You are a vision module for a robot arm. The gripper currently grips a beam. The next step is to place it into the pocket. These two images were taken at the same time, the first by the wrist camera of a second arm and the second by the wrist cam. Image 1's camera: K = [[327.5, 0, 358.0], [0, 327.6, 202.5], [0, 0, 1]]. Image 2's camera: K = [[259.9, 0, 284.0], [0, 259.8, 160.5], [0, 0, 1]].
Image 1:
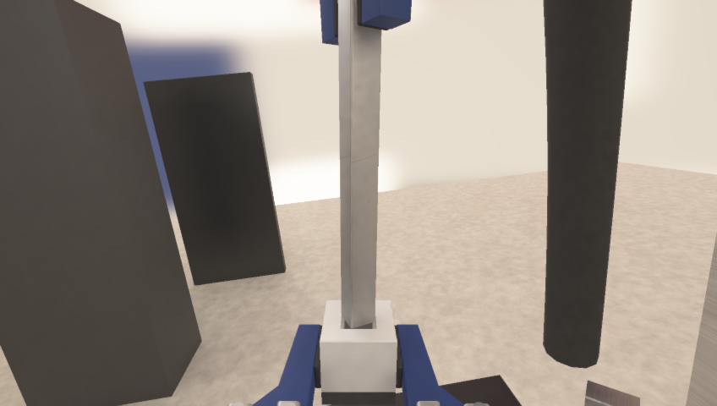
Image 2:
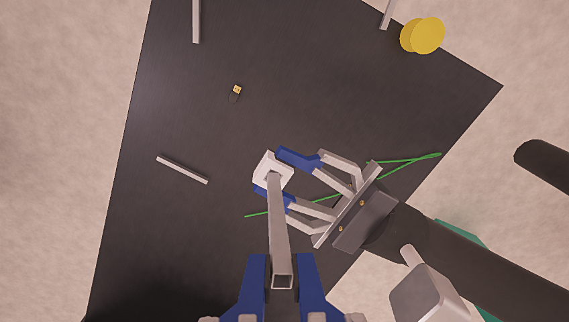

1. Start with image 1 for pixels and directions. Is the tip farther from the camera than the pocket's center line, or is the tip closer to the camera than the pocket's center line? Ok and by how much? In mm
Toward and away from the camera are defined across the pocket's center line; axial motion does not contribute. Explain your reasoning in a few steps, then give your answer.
Image 1: tip at (357, 317), pocket at (358, 318)
Image 2: tip at (272, 177), pocket at (273, 177)
Let g be the gap along the axis, d the offset away from image 1's camera, and s the offset to the right in image 1
s ≈ -0.2 mm
In image 1 it looks 0.3 mm out along the axis: 0.83 g + 0.55 d = 0.3
In image 2 it looks -0.1 mm across the axis (right is positive): -0.85 d + 0.53 s = -0.1
Solving: g = 0.4 mm, d = 0.0 mm
Final answer: 0.0 mm
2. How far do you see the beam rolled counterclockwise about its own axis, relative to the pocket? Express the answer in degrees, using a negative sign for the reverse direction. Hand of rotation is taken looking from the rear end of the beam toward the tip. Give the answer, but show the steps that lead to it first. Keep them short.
Across its tip, its midline runs from (345, 320) to (369, 314)
Matched to the pocket, that would run from (344, 317) to (371, 317)
So it's rolled about 25° counterclockwise
Final answer: 25
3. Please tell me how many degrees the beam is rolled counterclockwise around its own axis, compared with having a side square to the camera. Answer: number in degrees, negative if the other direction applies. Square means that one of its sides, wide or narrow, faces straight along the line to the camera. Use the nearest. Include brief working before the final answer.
Across its tip, its midline runs from (345, 320) to (369, 314)
Square to the camera, that would run from (344, 317) to (371, 317)
So it's rolled about 25° counterclockwise
Final answer: 25
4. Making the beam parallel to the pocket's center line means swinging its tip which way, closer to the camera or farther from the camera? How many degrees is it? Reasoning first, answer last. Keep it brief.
Tip at (357, 317)
50 mm back along its center line: (358, 189)
If it were straight, that would be at (357, 188)
The difference has a component of 1.0 px closer to the camera
At about 0.6 px/mm, that's 1.0 / 0.6 = 1.7 mm
Its rear end leans asin(1.7 / 50) = 2° that way, so its tip points farther from the camera
Final answer: closer, 2°
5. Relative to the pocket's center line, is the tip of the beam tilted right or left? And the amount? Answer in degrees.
0°
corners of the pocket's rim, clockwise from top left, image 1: (344, 310), (372, 310), (373, 326), (343, 326)
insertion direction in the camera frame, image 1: [0.00, 0.97, 0.25]
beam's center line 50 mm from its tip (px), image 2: (275, 210)
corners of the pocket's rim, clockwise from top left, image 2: (270, 169), (281, 175), (275, 185), (264, 179)
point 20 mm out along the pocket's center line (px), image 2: (273, 188)
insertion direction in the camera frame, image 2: [-0.05, -0.37, 0.93]
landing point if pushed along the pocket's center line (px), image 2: (272, 177)
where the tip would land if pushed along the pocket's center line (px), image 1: (357, 318)
